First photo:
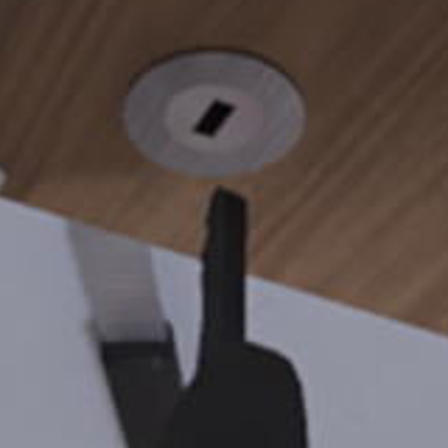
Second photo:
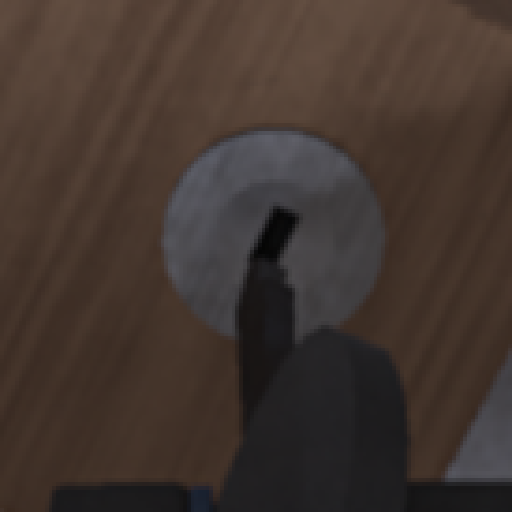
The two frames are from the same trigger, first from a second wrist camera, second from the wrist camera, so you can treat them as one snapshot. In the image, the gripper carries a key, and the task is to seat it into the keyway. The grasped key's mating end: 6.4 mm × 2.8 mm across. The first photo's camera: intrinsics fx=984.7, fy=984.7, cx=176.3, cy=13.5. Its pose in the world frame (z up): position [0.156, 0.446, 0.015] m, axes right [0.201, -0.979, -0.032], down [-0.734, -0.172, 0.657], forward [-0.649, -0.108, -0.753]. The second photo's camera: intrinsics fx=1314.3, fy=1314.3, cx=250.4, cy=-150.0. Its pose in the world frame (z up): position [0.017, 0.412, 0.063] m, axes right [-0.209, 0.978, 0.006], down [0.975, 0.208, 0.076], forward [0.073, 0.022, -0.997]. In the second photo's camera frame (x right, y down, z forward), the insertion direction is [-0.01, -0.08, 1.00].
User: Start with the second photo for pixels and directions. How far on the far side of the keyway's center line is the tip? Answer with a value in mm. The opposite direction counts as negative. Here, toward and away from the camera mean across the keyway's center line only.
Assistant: -1.1
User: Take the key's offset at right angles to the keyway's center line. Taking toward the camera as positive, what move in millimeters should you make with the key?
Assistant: -1.1 mm
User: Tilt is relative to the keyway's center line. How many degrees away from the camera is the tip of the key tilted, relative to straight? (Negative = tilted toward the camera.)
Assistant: -6°
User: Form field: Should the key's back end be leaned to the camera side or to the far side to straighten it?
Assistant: The back end should be leaned 6° to the camera side.
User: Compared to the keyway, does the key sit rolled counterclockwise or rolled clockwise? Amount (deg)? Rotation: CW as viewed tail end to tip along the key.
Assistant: counterclockwise, 1°
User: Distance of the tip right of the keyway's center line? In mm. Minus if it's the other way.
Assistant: -1.4
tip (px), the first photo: (225, 194)
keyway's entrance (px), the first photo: (213, 118)
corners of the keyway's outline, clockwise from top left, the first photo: (214, 98), (237, 106), (212, 138), (190, 130)
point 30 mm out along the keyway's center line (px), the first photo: (212, 331)
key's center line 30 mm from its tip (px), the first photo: (216, 425)
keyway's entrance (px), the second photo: (273, 238)
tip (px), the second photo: (261, 271)
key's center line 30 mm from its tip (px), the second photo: (281, 472)
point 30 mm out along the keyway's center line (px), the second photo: (282, 375)
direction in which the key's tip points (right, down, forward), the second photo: [-0.04, -0.17, 0.98]
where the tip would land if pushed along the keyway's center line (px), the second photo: (260, 228)
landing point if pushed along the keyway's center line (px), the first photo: (224, 124)
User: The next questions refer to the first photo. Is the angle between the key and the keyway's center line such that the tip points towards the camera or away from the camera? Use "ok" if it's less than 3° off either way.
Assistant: away
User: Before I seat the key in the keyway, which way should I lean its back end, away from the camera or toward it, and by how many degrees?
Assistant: Away from the camera, by 6 degrees.
